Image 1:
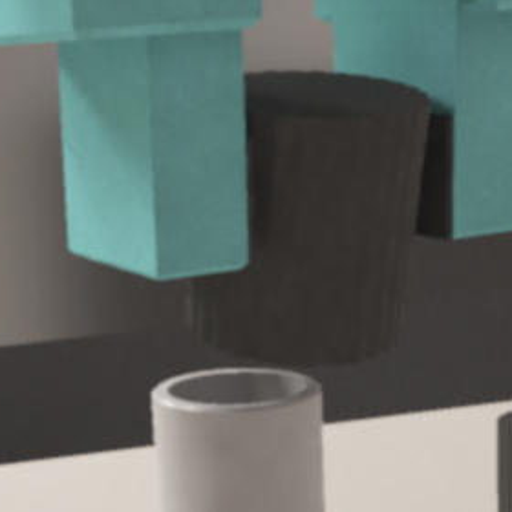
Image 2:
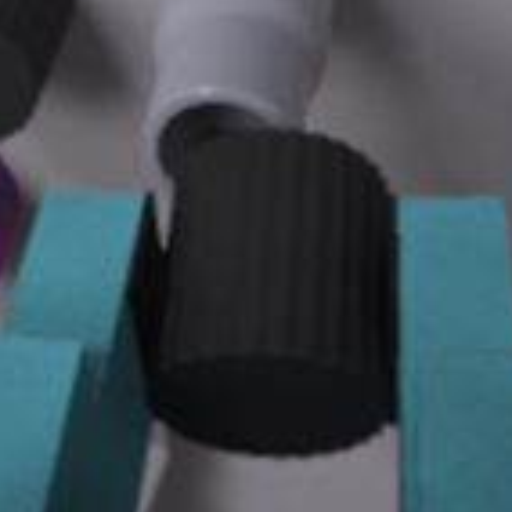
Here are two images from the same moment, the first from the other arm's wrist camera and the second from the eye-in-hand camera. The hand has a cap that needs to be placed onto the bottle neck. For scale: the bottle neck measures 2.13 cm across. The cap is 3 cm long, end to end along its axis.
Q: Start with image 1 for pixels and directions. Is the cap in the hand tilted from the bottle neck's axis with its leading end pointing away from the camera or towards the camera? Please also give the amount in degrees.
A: away, 11 degrees
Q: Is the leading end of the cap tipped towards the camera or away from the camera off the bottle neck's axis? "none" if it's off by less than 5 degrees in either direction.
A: away
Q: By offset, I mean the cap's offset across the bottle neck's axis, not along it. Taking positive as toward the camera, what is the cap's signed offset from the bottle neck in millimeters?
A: -3.9 mm
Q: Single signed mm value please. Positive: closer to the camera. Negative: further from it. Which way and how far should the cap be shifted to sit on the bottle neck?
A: 3.9
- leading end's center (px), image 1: [291, 323]
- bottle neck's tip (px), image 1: [235, 387]
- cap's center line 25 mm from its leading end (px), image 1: [308, 133]
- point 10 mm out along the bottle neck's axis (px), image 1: [231, 310]
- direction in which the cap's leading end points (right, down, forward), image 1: [0.01, 0.92, 0.39]
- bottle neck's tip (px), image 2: [221, 155]
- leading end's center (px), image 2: [282, 195]
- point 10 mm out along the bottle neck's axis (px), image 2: [213, 205]
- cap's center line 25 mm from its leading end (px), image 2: [270, 372]
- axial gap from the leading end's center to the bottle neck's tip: 7.2 mm
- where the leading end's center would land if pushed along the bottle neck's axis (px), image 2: [285, 159]
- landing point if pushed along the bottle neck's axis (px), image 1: [293, 378]
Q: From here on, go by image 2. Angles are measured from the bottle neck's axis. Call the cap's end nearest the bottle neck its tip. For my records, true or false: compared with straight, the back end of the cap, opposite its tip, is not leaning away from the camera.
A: False
